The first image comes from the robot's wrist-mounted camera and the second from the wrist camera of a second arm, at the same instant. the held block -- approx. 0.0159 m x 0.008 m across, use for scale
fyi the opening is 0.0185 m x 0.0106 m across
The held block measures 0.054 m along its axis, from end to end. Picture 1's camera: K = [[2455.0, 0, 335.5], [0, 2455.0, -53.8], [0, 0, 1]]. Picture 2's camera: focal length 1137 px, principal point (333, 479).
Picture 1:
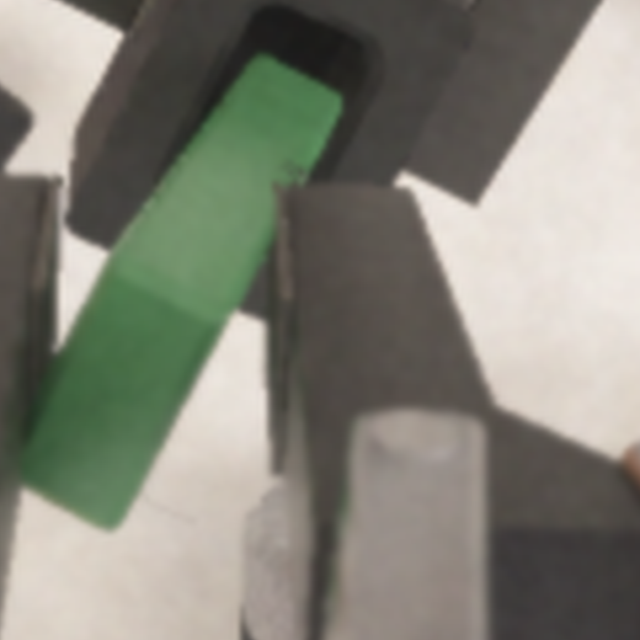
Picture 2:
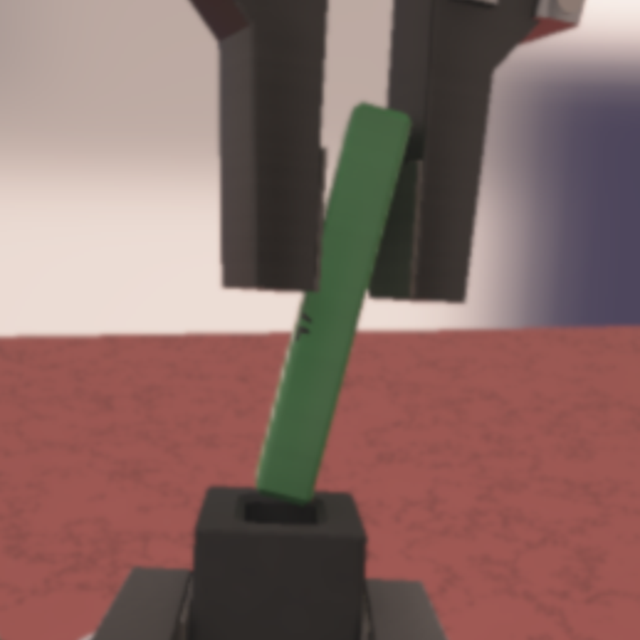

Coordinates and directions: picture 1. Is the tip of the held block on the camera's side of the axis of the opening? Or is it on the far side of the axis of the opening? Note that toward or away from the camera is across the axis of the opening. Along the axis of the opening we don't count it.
far side
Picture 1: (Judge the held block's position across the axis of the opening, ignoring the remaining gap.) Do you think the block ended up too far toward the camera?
No
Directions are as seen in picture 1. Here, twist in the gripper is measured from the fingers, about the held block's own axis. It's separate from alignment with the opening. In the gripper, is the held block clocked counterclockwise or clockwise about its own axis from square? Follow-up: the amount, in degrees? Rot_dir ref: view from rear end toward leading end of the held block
24° clockwise
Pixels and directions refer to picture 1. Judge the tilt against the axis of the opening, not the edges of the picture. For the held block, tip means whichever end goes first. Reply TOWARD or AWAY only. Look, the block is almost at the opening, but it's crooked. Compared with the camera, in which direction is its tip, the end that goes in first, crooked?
AWAY
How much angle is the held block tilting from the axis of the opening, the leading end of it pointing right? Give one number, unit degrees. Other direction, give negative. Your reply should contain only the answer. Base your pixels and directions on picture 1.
+11
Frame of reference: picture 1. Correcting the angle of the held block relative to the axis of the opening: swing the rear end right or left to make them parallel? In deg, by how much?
11° right
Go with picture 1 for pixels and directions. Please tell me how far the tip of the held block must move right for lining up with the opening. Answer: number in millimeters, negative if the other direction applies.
+1
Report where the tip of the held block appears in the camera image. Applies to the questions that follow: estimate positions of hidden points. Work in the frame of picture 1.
(258, 158)
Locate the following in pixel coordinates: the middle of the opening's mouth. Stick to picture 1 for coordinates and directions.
(270, 126)
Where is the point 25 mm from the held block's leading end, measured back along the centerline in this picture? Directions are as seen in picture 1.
(201, 250)
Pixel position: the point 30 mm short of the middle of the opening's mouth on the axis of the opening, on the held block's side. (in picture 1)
(290, 256)
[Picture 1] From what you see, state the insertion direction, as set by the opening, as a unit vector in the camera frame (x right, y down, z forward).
[-0.07, -0.22, 0.97]
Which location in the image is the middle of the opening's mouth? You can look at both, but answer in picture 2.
(280, 508)
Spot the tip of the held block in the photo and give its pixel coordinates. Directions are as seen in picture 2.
(280, 492)
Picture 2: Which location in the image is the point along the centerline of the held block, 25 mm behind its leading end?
(325, 323)
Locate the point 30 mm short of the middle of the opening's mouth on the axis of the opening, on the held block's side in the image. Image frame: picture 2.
(292, 295)
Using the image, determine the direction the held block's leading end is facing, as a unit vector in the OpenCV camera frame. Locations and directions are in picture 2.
[-0.26, 0.96, 0.12]
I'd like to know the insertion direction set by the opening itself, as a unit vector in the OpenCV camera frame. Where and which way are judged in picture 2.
[-0.06, 0.98, 0.18]
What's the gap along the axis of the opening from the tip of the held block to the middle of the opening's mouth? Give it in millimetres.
2 mm
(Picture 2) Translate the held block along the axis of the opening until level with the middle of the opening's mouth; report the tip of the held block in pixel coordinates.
(280, 505)
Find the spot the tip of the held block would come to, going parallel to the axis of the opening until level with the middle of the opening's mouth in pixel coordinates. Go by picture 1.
(257, 151)
